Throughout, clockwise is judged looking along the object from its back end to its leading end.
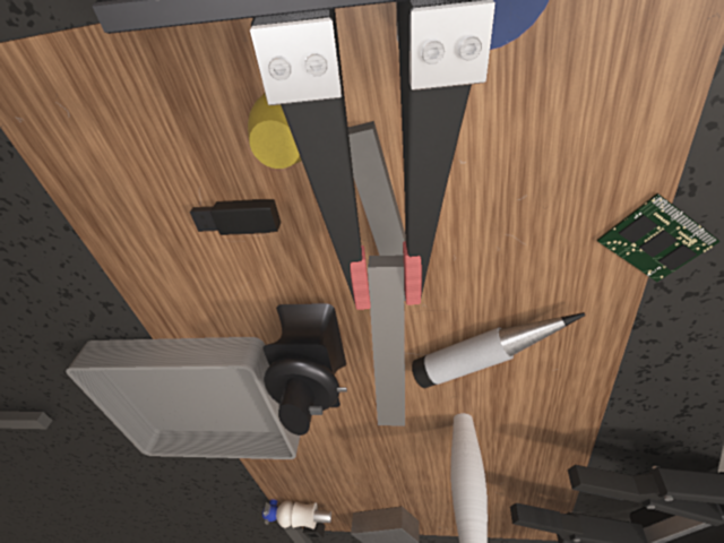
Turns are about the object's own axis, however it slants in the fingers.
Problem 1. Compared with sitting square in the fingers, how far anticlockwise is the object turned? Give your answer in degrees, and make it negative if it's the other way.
-6.1
